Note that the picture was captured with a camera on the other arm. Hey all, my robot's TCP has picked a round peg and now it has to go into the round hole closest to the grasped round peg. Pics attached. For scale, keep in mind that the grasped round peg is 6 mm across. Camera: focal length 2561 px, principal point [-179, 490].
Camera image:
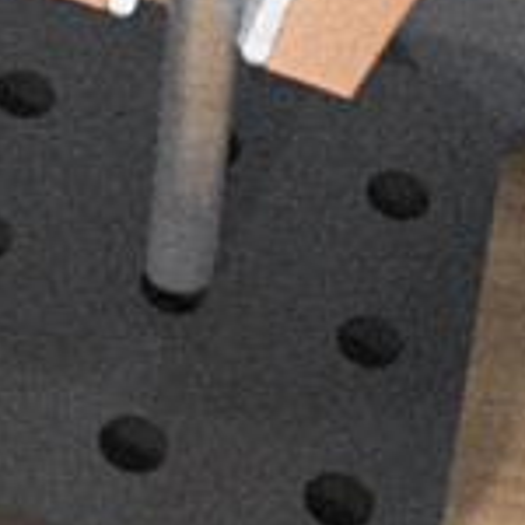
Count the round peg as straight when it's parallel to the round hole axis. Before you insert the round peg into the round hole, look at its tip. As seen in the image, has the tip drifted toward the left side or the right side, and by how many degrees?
The right side, 9 degrees
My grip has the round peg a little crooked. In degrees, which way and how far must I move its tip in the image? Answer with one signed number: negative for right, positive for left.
9°
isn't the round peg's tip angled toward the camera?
yes
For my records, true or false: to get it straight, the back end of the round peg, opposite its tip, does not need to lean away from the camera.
True
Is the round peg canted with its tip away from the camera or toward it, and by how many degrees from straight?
Tip toward the camera, 3°
